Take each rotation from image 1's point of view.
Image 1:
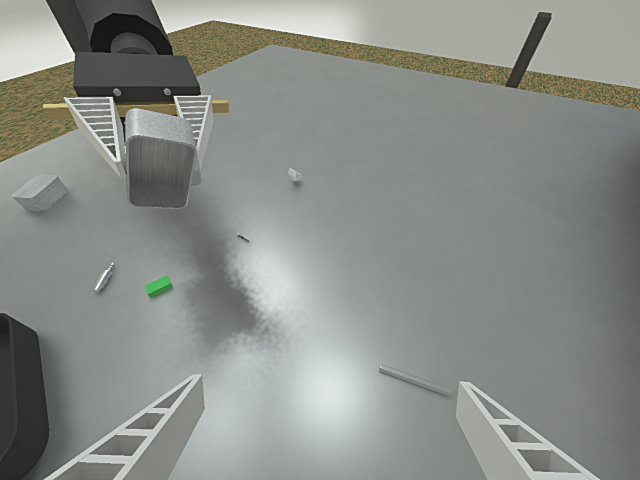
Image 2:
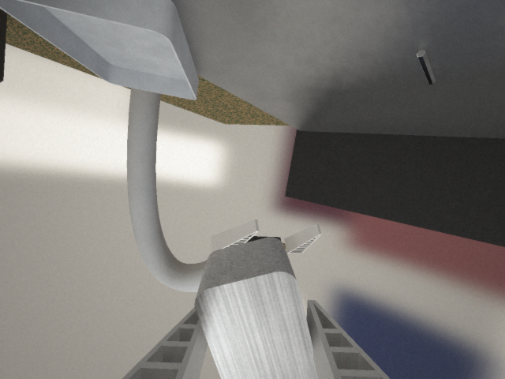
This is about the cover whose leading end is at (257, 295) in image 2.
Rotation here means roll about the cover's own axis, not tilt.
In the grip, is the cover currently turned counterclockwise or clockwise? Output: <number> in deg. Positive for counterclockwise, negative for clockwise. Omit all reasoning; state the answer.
-14
